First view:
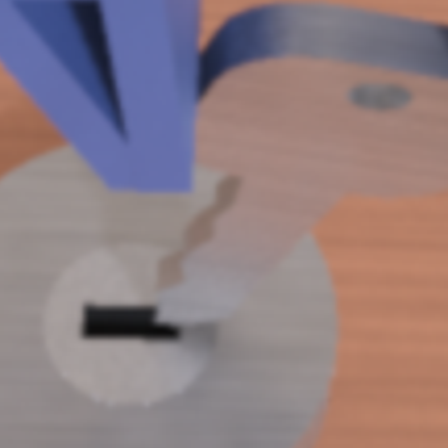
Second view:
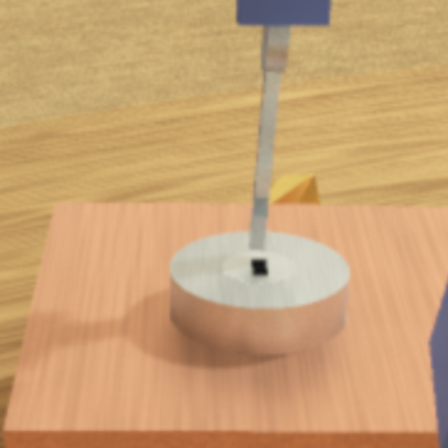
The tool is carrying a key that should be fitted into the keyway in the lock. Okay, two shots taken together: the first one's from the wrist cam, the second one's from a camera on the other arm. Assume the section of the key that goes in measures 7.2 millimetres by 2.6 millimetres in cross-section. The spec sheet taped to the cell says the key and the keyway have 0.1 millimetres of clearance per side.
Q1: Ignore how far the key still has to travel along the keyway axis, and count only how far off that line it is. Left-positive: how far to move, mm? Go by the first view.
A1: 3.0 mm

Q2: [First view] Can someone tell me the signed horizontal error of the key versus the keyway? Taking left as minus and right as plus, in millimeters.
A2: +3.0 mm

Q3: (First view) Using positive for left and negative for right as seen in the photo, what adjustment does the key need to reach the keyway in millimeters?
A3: +3.0 mm

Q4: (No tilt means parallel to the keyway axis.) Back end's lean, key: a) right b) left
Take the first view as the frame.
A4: a

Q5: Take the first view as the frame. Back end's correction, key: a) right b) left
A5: b

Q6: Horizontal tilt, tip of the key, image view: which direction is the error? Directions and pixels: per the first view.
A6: Left

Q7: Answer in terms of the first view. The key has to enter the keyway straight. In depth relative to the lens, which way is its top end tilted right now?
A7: Toward the lens
